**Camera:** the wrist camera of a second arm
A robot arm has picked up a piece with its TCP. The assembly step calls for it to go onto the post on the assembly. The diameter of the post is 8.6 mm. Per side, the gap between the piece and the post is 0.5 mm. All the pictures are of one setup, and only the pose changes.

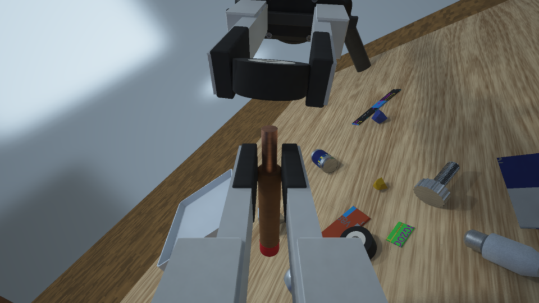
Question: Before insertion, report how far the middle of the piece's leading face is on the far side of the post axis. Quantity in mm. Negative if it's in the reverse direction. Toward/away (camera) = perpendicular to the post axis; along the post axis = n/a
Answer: -2.2
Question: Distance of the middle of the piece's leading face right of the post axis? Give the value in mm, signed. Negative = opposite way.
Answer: 0.1
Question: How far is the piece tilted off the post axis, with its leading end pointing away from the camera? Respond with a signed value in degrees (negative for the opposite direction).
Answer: -5
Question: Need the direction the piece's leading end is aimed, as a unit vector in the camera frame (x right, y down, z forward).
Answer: [-0.07, 0.90, 0.42]

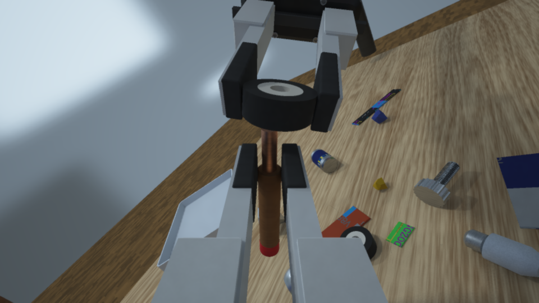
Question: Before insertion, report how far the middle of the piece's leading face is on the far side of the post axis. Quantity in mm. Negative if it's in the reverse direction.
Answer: -3.1
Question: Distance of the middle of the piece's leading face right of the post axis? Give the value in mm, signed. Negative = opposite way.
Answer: 3.7
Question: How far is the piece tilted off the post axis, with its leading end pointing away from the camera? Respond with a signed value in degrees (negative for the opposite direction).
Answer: 1
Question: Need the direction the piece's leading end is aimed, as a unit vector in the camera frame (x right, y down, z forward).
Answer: [-0.10, 0.85, 0.52]

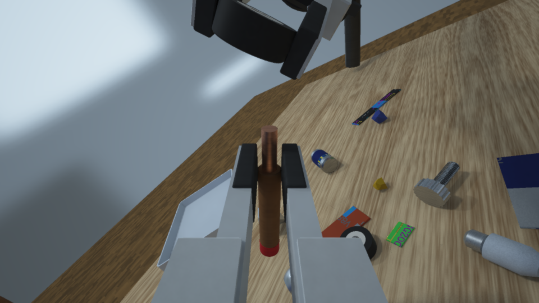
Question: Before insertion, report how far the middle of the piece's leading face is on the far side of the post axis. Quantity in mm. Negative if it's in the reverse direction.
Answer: 4.7
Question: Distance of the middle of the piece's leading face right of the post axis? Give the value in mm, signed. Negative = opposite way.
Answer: -9.0
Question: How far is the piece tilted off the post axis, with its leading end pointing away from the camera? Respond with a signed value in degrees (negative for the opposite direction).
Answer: 4
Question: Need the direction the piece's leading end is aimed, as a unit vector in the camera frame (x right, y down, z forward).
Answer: [-0.40, 0.76, 0.50]

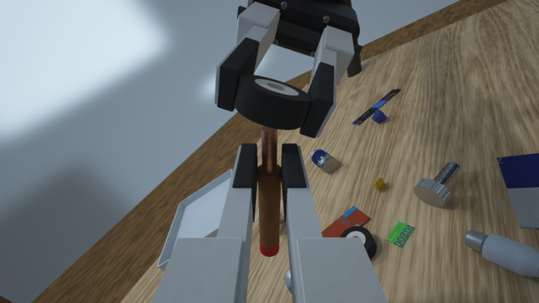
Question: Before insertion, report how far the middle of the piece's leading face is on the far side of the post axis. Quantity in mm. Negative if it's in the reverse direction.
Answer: -2.9
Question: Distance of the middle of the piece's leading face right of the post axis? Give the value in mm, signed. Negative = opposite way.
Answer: -0.4
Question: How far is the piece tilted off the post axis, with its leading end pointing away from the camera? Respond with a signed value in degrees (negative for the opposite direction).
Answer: -2
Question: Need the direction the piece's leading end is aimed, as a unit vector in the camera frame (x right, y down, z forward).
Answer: [-0.28, 0.85, 0.45]

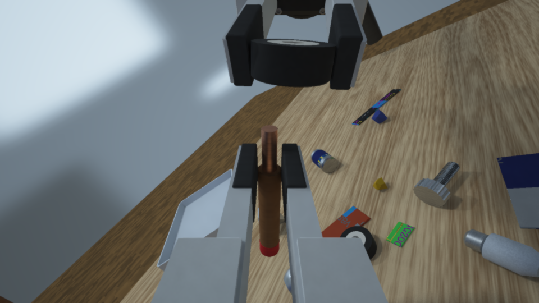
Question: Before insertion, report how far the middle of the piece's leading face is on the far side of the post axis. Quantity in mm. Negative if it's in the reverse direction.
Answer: -5.6
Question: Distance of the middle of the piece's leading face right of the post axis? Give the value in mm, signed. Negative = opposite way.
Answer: 9.3
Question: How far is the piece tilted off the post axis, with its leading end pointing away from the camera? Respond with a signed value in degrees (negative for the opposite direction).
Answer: 0
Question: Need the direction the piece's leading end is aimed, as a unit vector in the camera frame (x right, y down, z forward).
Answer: [-0.04, 0.86, 0.51]

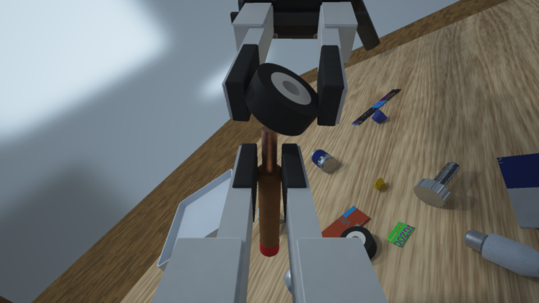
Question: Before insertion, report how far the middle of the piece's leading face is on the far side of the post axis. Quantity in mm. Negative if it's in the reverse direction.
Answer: -2.8
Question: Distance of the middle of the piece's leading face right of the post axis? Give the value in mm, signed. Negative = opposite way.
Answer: 3.2
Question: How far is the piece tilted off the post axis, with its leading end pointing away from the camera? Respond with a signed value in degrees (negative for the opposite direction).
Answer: 16
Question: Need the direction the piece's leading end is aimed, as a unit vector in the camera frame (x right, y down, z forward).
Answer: [-0.48, 0.60, 0.63]

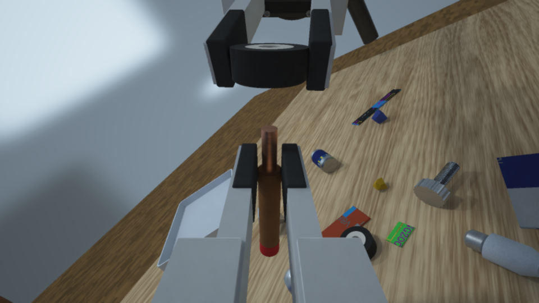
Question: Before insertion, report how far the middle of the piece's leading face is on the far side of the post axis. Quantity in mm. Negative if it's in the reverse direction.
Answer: 0.0
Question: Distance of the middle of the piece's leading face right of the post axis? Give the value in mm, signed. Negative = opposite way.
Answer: 0.0
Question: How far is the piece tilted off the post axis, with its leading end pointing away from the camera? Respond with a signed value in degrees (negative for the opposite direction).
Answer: 0
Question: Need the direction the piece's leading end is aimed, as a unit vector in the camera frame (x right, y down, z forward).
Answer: [0.00, 0.86, 0.50]

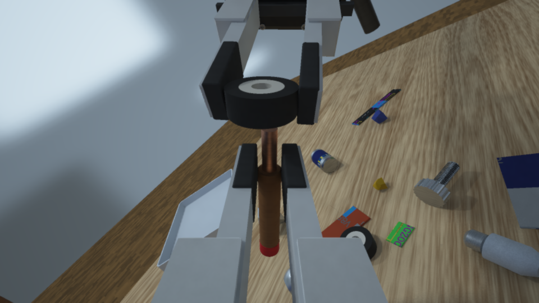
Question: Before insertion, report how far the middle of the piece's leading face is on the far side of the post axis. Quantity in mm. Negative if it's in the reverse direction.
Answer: -1.7
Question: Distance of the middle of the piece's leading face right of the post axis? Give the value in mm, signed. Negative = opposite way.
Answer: -3.5
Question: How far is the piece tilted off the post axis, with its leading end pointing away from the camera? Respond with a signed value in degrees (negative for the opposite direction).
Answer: 3
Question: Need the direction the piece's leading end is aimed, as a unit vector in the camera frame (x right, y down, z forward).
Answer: [0.01, 0.84, 0.55]
